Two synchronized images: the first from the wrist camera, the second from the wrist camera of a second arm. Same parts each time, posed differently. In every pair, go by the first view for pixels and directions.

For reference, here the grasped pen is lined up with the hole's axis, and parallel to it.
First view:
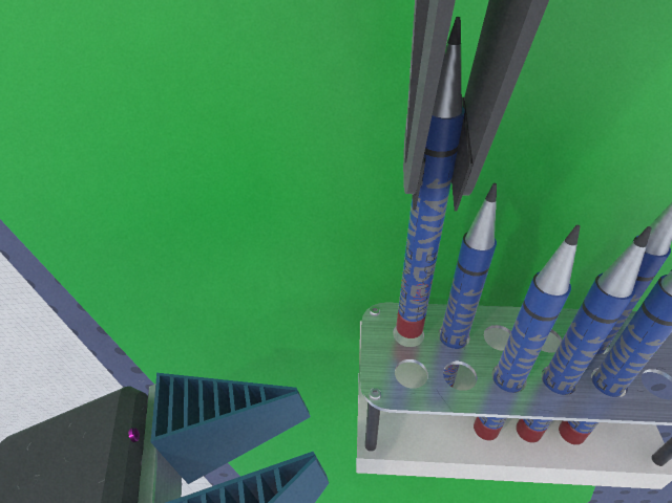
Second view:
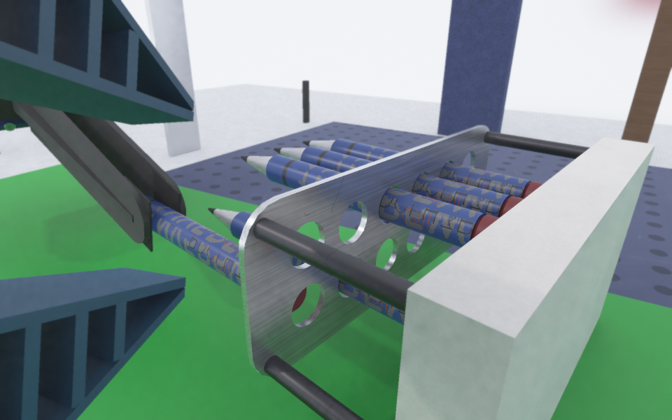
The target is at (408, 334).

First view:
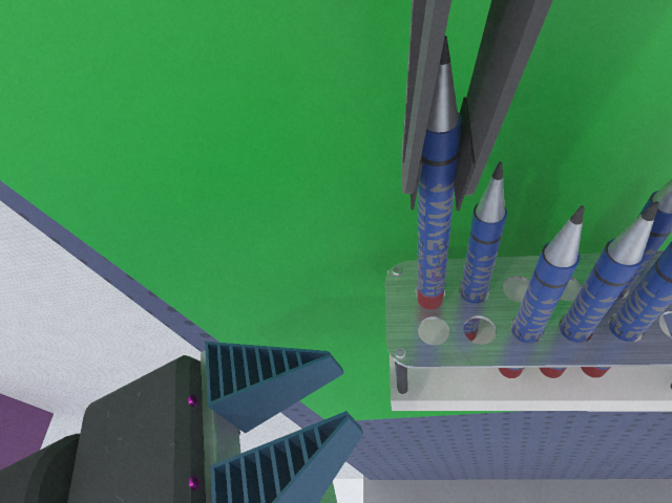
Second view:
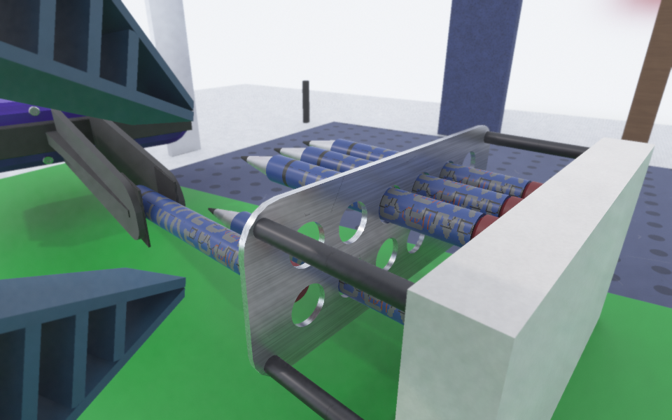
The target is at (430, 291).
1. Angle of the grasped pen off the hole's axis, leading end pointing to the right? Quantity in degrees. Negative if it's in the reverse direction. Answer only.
0
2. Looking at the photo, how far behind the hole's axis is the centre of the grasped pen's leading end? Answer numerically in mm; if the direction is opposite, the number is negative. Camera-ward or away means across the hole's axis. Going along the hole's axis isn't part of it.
-4.5
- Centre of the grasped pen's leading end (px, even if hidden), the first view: (430, 299)
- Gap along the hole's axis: 1.5 mm

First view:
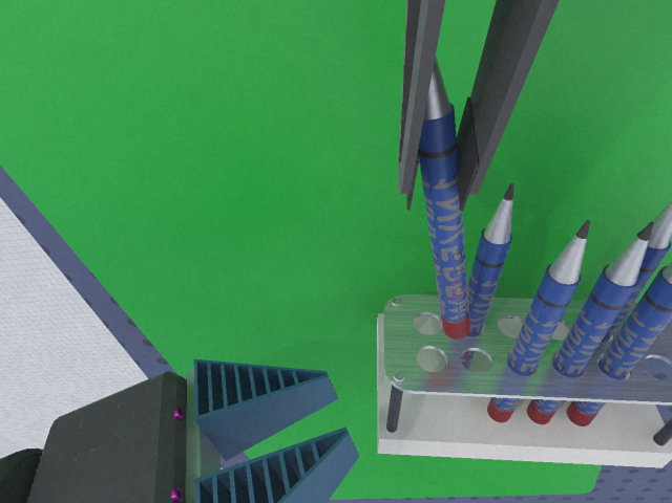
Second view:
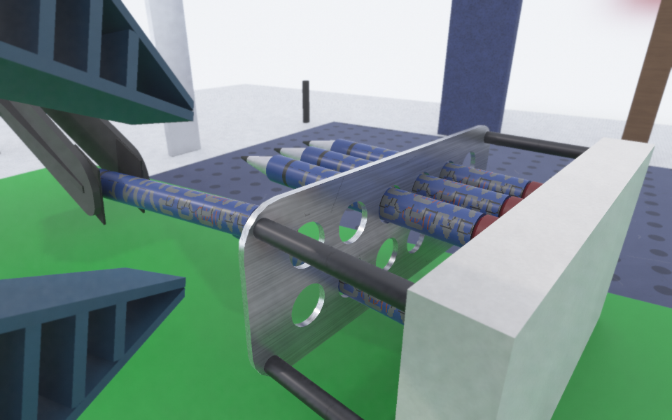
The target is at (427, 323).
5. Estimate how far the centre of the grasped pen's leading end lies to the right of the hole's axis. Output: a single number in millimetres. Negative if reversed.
+11.9
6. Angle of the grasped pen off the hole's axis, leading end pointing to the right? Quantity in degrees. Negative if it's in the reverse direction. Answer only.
+13
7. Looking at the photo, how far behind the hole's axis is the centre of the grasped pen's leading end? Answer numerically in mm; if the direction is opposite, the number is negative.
-10.6
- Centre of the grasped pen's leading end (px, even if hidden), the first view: (456, 329)
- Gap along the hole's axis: 14.1 mm

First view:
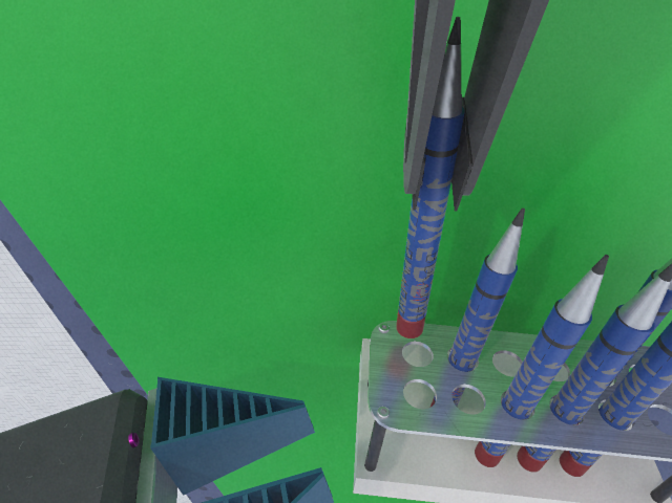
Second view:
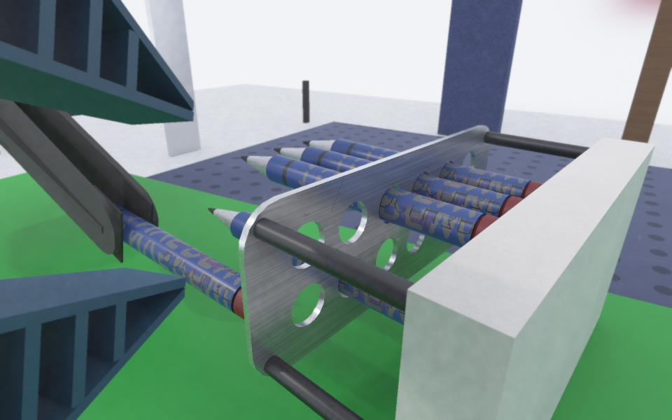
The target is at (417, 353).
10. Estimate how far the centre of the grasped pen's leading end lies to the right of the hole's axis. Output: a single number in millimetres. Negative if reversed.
-5.7
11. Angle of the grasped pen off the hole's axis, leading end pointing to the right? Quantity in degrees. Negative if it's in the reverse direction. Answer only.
+3
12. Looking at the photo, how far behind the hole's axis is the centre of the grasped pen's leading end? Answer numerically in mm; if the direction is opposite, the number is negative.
+4.5
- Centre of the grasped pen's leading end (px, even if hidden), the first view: (409, 329)
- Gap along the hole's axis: 7.9 mm

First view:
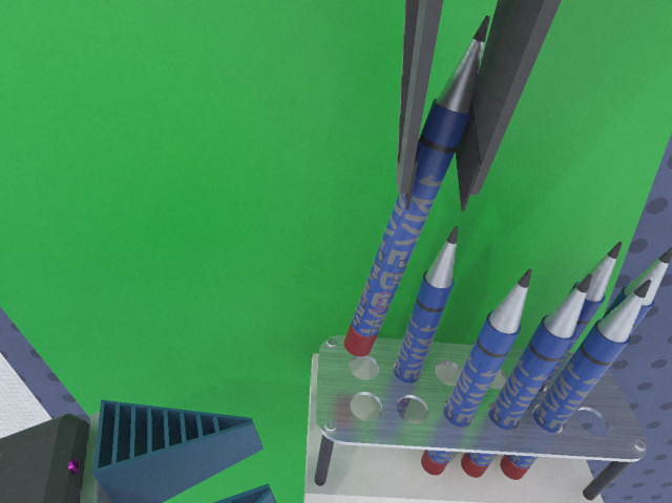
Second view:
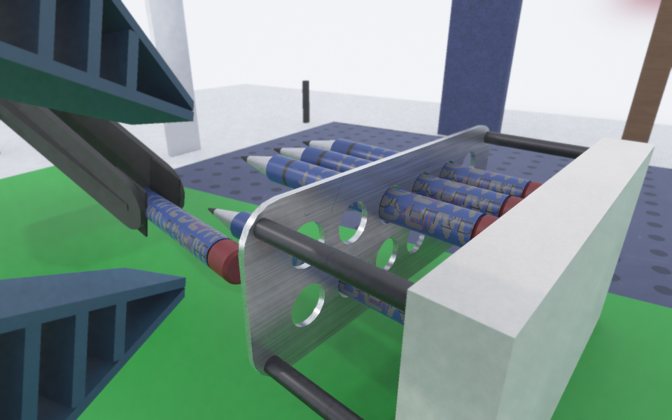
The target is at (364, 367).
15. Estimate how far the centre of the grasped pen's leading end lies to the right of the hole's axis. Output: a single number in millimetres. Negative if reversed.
-4.6
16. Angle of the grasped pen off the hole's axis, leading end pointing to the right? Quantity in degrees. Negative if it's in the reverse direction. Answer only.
-7
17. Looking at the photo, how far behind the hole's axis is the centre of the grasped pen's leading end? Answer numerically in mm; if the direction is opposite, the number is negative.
-6.9
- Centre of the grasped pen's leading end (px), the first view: (356, 347)
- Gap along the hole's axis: 18.9 mm

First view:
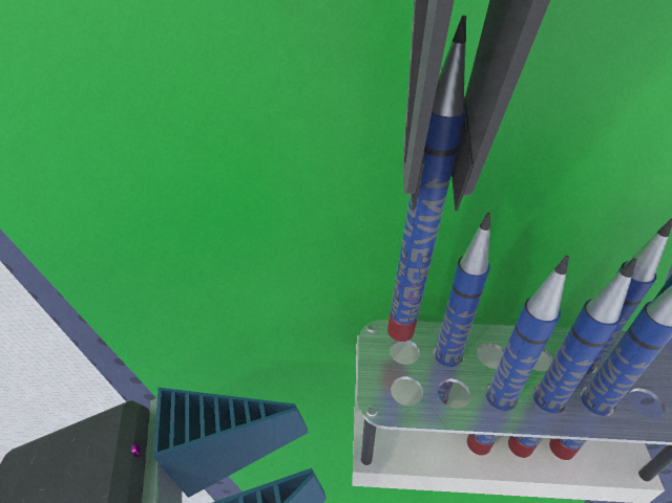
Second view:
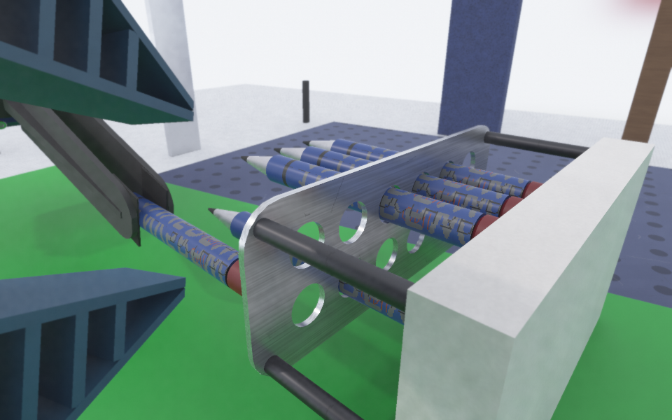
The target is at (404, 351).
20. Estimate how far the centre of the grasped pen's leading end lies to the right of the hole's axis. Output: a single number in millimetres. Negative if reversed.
-2.9
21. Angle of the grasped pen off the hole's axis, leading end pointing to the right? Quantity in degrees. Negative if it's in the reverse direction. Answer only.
-2
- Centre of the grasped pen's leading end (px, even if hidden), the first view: (400, 332)
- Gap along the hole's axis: 13.2 mm
